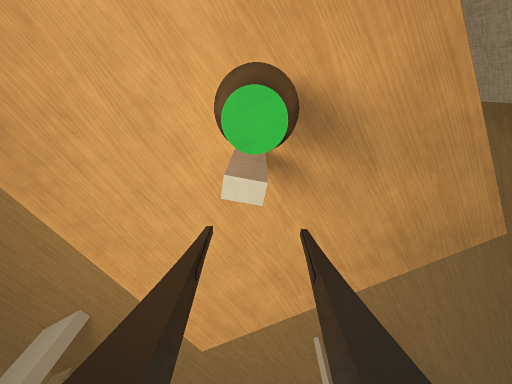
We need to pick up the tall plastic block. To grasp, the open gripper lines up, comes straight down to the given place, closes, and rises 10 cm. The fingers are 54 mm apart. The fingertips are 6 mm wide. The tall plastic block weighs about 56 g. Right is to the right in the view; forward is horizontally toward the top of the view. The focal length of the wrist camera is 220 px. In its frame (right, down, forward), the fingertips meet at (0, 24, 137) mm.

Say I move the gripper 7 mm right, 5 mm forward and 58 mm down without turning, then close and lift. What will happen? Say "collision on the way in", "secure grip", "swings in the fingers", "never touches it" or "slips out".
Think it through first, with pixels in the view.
Open fingertips: (234, 184) and (298, 186)
Their height above the table: 75 mm
Way in: a finger hits the tall plastic block at (230, 199).
Answer: collision on the way in

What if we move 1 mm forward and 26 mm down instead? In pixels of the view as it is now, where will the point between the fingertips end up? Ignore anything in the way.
(257, 207)

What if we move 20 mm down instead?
(257, 213)

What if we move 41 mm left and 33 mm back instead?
(197, 269)

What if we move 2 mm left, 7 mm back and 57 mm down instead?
(254, 198)

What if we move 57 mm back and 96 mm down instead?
(257, 222)

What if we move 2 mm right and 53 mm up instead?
(259, 307)

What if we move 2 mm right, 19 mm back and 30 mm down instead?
(260, 228)

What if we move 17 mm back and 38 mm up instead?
(255, 303)
